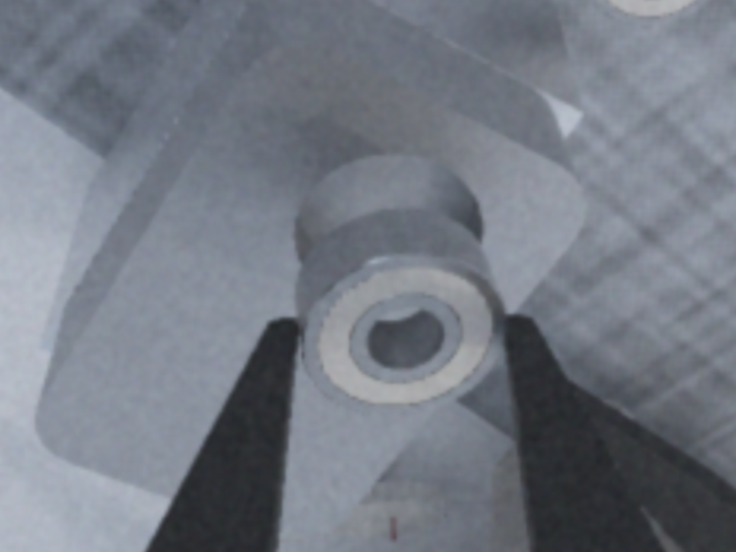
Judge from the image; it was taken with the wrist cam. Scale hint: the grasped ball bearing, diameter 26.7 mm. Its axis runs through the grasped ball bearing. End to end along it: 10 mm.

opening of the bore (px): [389, 235]
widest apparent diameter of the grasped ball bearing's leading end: 198 px
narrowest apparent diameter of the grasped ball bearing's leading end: 155 px
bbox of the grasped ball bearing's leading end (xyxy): [294, 208, 490, 367]
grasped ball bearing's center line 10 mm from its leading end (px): [405, 339]
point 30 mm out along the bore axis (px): [404, 375]
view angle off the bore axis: 35.5°
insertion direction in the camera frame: [-0.08, -0.51, 0.86]
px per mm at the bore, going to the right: 6.9
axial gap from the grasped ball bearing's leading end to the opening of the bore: 14.7 mm
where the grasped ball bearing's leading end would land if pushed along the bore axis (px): [386, 228]
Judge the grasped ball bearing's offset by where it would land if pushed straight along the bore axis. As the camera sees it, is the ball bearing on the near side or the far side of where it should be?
the near side
